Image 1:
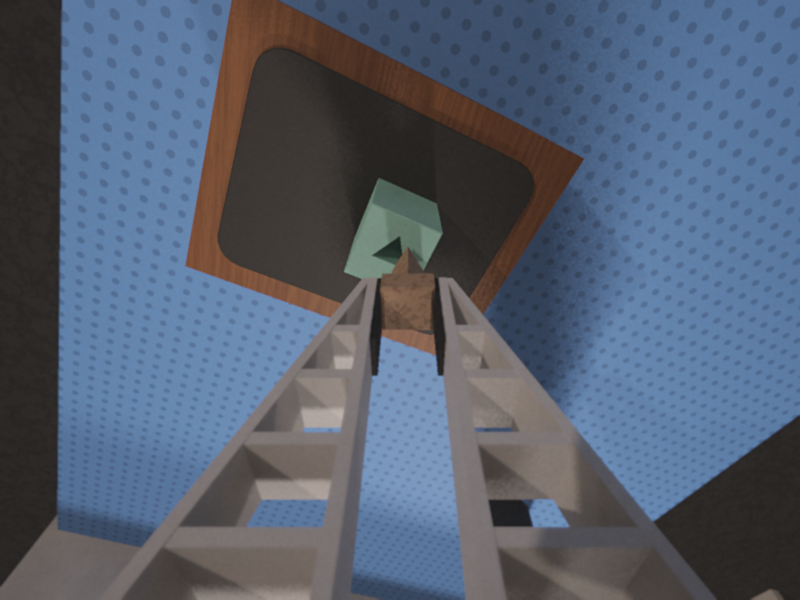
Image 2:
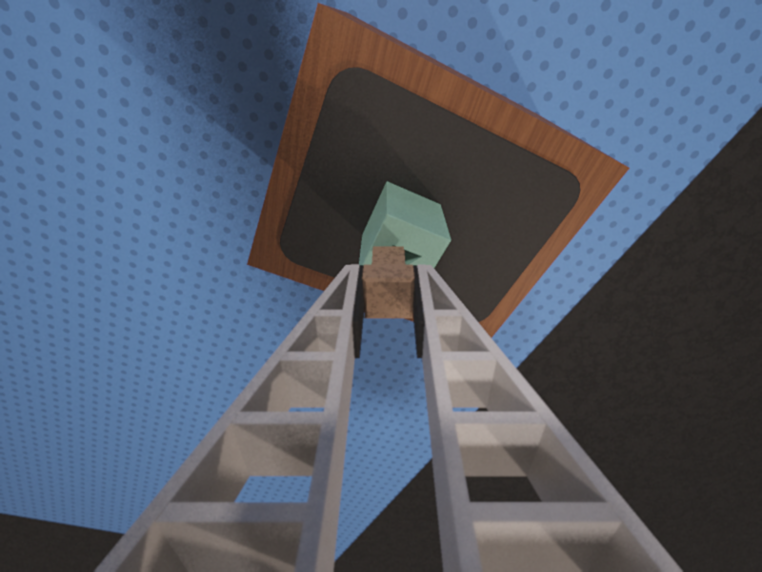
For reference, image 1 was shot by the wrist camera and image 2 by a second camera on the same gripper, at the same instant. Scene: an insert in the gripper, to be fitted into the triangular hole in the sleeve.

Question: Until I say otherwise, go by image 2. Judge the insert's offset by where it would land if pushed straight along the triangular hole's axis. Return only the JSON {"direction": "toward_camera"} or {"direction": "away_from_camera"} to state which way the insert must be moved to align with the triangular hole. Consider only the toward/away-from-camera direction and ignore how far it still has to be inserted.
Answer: {"direction": "away_from_camera"}
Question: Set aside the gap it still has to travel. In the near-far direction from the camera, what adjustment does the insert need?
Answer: Move it farther from the camera.
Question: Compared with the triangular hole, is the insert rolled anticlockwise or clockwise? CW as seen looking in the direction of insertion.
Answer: Anticlockwise
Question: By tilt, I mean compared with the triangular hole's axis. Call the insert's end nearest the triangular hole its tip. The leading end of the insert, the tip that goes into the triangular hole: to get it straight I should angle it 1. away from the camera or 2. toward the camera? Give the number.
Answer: 2
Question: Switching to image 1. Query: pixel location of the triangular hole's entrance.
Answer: (391, 253)
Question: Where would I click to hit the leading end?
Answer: (407, 262)
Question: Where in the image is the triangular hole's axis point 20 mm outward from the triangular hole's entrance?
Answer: (389, 280)
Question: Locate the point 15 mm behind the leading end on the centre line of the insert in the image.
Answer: (407, 284)
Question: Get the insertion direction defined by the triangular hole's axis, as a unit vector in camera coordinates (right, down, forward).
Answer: [0.00, -0.50, 0.86]
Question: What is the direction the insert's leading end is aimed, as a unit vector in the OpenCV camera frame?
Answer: [0.00, -0.53, 0.85]
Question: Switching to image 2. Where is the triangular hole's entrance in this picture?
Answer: (403, 258)
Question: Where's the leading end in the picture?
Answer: (388, 254)
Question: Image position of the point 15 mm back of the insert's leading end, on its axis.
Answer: (388, 275)
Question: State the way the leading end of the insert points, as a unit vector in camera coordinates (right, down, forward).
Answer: [0.00, -0.53, 0.85]
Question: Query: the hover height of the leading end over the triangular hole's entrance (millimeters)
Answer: 1.7
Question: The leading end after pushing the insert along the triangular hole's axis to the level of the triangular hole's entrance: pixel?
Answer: (388, 251)
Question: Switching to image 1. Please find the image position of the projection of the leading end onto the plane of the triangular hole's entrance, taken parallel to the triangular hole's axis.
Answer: (407, 260)
